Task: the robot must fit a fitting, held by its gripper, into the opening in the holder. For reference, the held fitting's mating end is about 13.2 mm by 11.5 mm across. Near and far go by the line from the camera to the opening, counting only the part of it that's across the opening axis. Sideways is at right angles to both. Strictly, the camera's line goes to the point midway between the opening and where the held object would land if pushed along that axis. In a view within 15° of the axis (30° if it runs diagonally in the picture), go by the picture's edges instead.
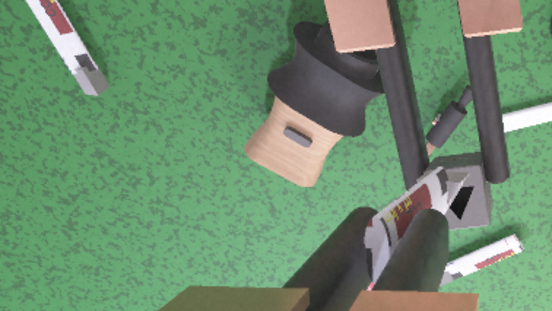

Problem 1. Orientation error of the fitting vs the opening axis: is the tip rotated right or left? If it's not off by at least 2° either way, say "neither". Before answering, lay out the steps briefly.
Tip at [449, 183]
50 mm back along its center line: [405, 224]
If it were straight, that would be at [425, 233]
The difference has a component of 21.5 px left
At about 4.15 px/mm, that's 21.5 / 4.15 = 5.2 mm
Its rear end leans asin(5.2 / 50) = 6° that way, so its tip points right
=> Right
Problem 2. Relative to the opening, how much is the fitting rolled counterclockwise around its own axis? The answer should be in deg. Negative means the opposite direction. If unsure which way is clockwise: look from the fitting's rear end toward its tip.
-9
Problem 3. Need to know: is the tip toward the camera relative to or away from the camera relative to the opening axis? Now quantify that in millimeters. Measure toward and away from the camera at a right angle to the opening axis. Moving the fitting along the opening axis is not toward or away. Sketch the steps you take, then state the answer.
Tip at [449, 183], opening at [456, 199]
Gap along the axis ≈ 13.5 mm
Pushed straight in, it lands at [454, 173]
Its miss has a component of 22.8 px toward the camera
Scale that way ≈ 2.79 px/mm
Offset = 22.8 / 2.79 = 8.2 mm
=> Toward, 8.2 mm
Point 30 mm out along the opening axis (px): [445, 226]
